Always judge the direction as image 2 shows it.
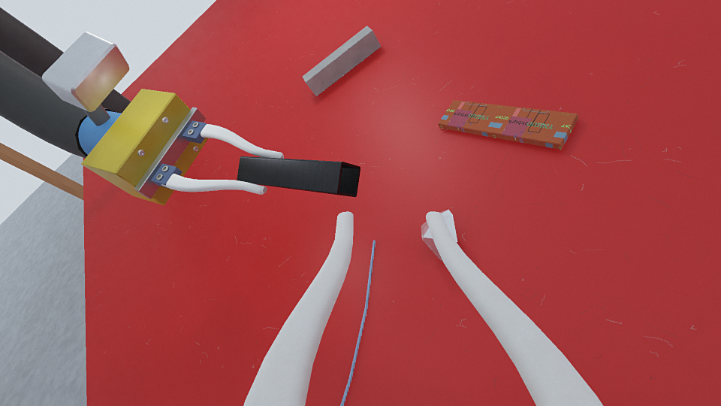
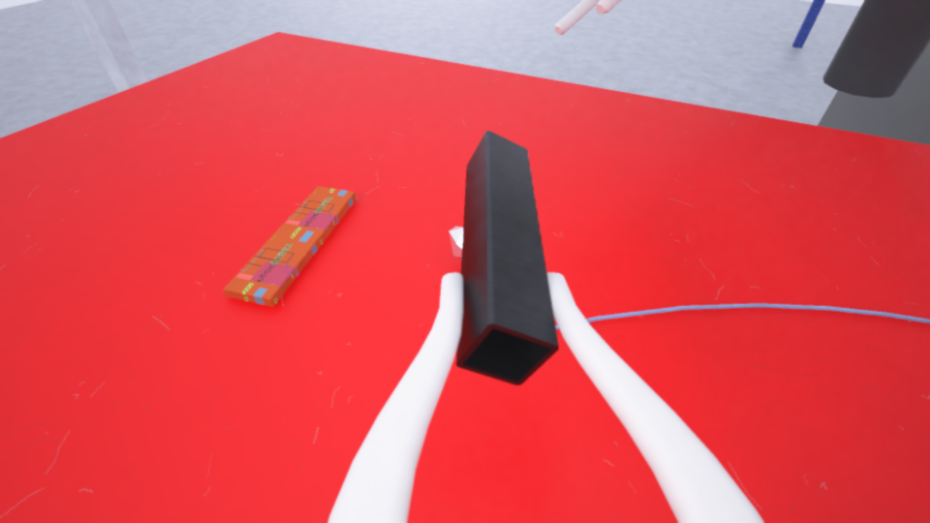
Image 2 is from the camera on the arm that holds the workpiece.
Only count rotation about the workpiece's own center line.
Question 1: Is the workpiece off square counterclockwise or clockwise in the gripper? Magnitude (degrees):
Clockwise, 26°
